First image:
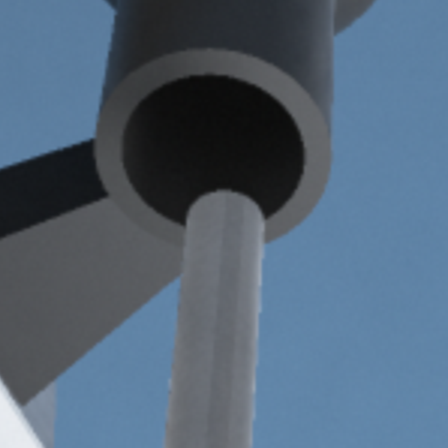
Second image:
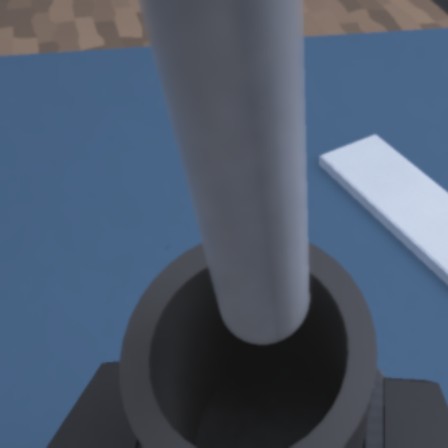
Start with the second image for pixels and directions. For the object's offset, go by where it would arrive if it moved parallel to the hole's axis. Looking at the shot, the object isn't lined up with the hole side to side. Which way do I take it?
Left
